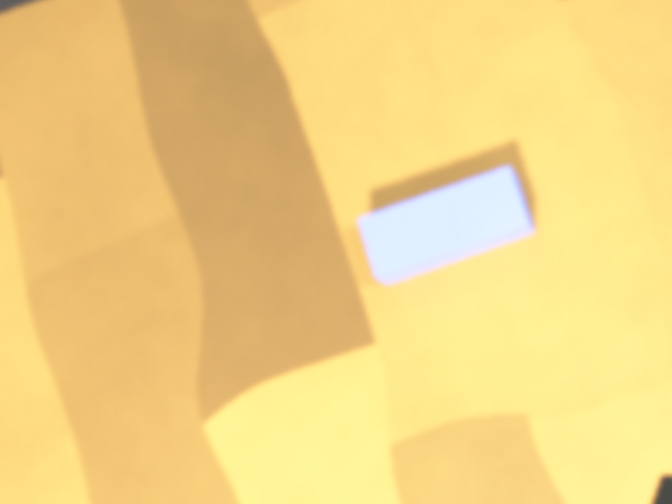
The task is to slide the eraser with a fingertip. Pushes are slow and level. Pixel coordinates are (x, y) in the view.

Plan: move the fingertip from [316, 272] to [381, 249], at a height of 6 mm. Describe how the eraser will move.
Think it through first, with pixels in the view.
In the view, it goes mostly right.
The center of mass is at [448, 225].
The push's line passes through the center of mass.
Pushing right, through the center of mass, slides it with almost no turn.
Answer: It slides along with almost no turn.
